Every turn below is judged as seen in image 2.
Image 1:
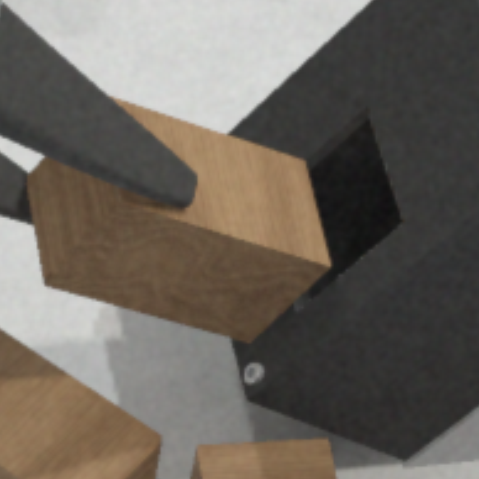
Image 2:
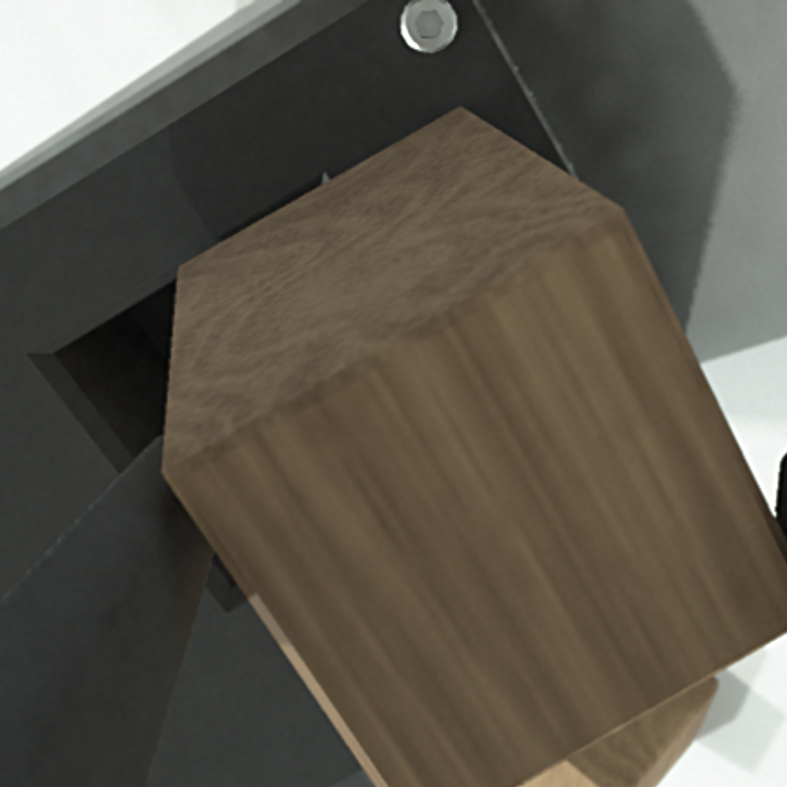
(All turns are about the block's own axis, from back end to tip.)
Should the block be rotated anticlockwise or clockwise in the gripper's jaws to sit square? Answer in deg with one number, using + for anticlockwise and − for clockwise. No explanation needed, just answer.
-29
